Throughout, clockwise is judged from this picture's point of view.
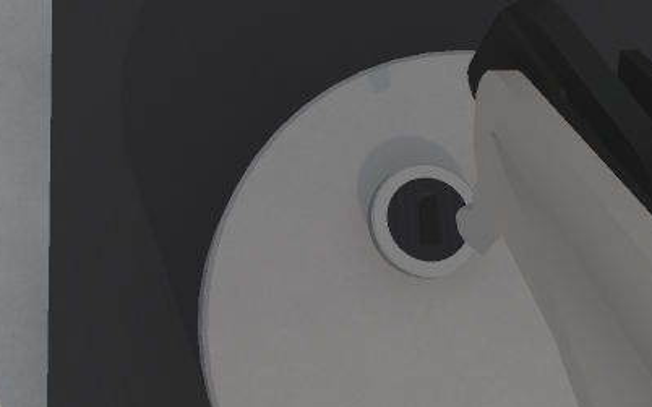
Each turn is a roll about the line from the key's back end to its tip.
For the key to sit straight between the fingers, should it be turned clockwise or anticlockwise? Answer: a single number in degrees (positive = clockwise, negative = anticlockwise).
27
